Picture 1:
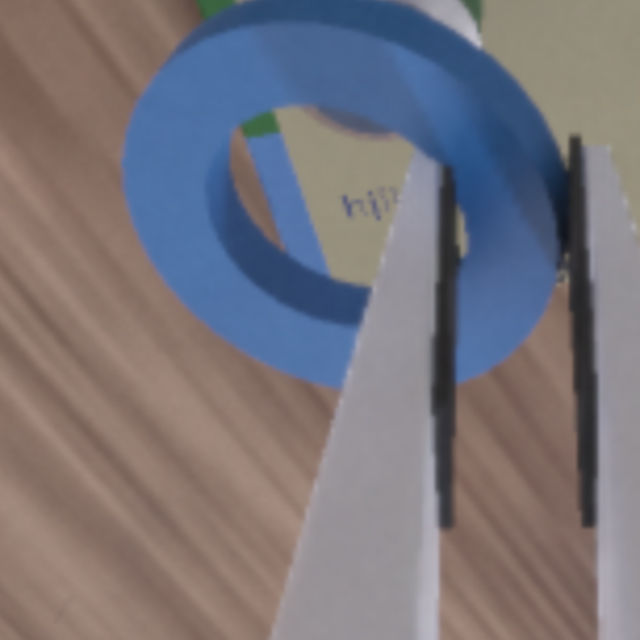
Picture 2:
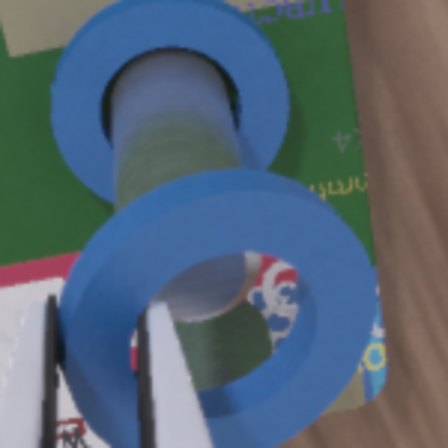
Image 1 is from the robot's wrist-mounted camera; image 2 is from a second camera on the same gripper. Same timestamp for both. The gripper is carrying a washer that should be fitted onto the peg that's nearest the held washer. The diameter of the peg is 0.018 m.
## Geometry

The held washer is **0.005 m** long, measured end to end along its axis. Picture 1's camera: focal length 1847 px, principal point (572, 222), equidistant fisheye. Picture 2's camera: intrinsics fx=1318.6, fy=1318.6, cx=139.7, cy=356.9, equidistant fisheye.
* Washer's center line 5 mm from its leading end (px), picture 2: (224, 336)
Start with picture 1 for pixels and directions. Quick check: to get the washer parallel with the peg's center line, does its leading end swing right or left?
Left
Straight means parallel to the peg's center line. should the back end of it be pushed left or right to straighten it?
right
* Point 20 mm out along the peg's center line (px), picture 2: (202, 366)
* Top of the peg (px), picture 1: (377, 67)
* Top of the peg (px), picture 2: (190, 270)
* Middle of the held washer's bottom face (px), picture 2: (210, 312)
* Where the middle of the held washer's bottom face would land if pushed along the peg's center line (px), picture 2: (201, 250)
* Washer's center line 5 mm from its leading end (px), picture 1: (335, 217)
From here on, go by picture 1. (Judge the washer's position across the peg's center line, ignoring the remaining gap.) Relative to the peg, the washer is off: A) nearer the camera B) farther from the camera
B
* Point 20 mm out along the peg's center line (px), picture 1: (363, 199)
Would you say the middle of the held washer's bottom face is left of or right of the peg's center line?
Left
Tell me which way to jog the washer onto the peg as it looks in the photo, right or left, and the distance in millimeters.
Right, 0.9 millimeters
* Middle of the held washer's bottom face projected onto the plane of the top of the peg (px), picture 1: (364, 94)
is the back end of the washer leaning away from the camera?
yes
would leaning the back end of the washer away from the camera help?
no
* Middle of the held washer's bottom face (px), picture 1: (354, 181)
